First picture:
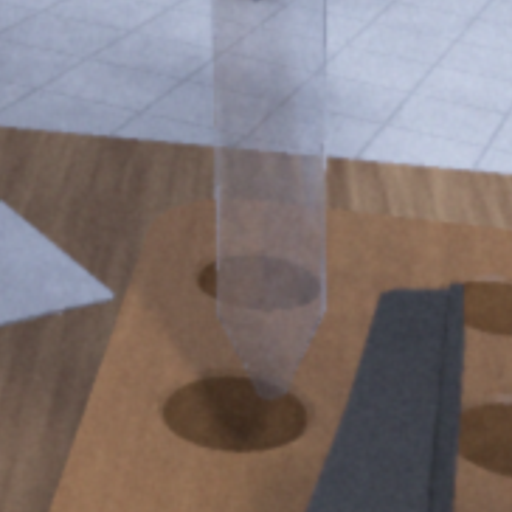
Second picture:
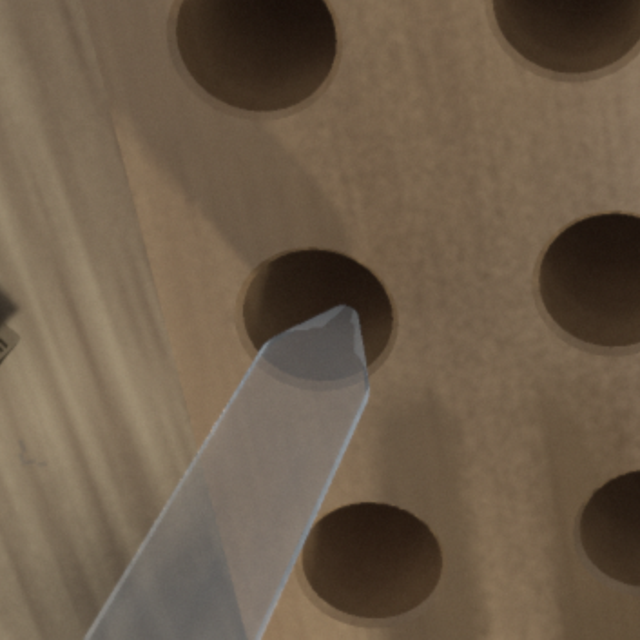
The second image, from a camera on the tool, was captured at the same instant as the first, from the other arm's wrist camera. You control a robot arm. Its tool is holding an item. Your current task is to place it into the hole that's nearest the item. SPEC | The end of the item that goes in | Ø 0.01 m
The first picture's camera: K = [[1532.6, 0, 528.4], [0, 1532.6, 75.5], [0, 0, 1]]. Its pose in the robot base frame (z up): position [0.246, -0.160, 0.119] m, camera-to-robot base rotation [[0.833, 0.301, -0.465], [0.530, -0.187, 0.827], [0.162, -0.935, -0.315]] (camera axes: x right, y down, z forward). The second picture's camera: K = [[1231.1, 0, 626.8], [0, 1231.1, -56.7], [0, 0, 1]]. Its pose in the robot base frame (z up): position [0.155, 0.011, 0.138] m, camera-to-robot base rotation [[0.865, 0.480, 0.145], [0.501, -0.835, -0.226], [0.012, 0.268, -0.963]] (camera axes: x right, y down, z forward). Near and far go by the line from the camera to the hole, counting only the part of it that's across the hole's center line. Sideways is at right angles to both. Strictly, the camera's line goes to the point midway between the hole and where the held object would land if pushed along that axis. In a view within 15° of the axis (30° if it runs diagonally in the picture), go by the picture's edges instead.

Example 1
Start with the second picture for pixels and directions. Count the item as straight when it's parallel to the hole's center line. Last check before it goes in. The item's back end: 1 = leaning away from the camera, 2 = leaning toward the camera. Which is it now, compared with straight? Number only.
1

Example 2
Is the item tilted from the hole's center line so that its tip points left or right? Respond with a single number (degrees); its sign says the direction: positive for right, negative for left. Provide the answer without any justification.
5

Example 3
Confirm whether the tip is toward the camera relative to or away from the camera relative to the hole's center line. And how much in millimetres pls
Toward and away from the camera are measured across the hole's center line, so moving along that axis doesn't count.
toward, 2.3 mm
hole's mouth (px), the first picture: (236, 408)
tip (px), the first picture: (272, 392)
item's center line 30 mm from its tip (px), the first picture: (270, 106)
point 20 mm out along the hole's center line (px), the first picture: (258, 220)
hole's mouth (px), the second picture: (316, 320)
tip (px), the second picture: (344, 317)
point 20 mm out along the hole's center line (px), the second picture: (256, 466)
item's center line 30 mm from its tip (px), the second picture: (206, 579)
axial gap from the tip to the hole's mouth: 1.6 mm
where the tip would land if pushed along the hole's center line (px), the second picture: (348, 307)
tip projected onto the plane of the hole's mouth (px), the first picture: (270, 406)

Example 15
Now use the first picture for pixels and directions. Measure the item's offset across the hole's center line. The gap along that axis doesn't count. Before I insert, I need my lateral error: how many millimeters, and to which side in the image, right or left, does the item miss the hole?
3.2 mm, right

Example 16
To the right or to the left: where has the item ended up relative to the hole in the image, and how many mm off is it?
To the right, 3.2 mm
